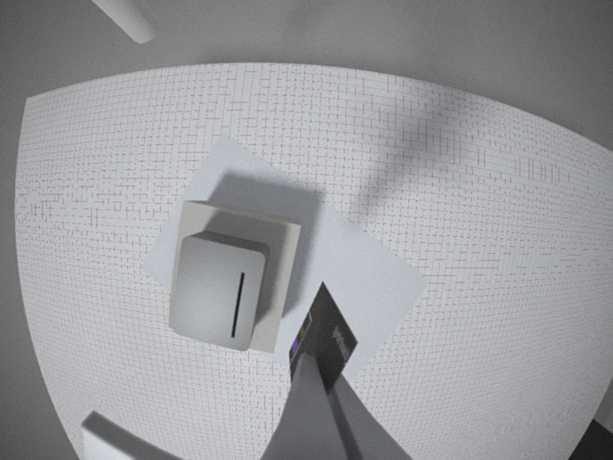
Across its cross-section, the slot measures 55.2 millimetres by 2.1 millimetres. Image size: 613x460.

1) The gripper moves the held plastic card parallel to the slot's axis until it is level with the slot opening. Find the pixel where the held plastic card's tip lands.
(303, 300)

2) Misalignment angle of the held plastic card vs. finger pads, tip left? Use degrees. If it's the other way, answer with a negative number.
+3

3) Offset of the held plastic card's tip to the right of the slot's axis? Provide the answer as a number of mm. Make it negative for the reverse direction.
+48.5

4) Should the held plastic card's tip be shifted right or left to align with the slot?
left

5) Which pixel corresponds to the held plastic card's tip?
(305, 318)

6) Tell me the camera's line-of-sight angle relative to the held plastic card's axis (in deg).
22

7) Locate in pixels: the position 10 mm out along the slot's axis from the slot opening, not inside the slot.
(234, 311)

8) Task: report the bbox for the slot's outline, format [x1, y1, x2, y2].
[231, 273, 244, 337]

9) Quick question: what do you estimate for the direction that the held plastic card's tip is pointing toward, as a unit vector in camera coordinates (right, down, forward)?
[-0.08, -0.08, 0.99]

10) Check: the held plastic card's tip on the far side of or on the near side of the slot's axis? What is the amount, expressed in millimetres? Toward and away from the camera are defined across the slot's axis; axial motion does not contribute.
17.3 mm to the near side

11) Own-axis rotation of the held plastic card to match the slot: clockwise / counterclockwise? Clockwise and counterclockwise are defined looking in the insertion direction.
counterclockwise

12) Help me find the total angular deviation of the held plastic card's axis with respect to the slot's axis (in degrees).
3
